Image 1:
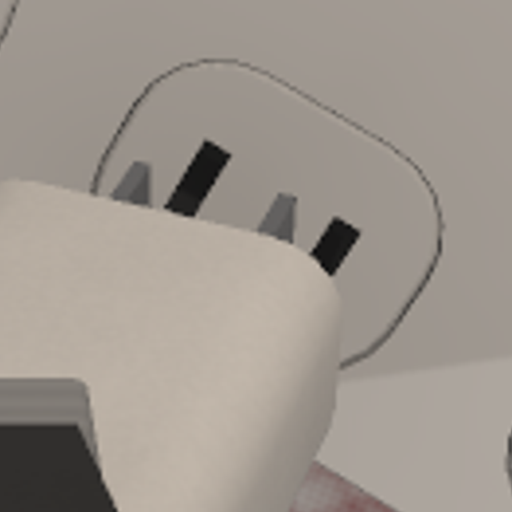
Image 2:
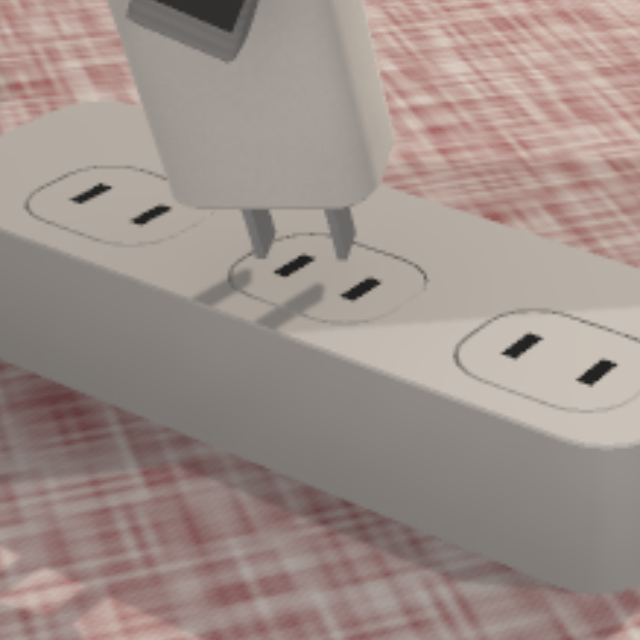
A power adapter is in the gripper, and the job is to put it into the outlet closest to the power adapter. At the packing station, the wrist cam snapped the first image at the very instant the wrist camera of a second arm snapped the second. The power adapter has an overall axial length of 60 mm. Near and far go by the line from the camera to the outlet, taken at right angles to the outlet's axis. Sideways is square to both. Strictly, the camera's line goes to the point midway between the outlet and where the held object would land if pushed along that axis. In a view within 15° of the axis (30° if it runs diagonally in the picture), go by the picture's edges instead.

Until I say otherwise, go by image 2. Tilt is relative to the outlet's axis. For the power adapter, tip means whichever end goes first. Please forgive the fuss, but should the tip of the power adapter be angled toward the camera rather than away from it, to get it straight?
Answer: Yes
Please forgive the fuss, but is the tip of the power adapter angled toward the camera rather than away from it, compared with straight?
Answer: No
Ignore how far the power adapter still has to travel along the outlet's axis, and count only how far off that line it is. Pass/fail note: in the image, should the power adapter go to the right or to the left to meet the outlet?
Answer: To the right
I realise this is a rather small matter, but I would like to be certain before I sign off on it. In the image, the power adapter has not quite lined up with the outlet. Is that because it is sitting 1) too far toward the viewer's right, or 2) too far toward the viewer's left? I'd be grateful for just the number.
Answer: 2
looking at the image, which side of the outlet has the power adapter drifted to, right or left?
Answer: left
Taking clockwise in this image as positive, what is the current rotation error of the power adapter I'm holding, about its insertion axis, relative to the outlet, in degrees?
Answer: -23°
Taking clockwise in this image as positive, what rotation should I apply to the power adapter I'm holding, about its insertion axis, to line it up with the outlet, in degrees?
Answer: +23°
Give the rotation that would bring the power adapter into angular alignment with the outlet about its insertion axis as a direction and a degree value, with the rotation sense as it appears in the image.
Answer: clockwise 23 deg
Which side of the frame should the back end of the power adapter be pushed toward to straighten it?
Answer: Right
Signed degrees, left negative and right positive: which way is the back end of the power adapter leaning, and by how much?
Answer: -10°
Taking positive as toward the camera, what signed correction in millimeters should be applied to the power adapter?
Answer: +3 mm
